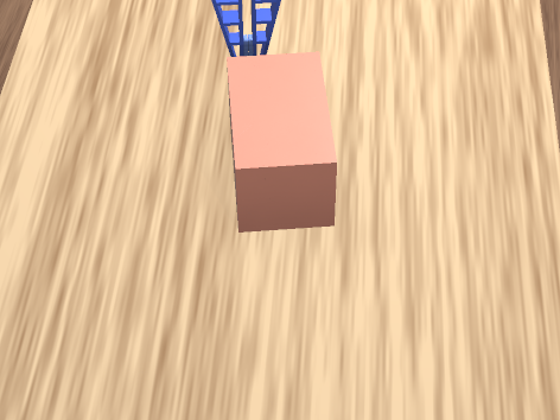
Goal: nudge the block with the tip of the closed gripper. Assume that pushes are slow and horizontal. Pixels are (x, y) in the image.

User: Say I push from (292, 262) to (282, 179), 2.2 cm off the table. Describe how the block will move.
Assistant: It slides along with almost no turn.

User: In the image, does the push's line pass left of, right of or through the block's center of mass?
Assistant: Through it

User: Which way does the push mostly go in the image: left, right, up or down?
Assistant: up
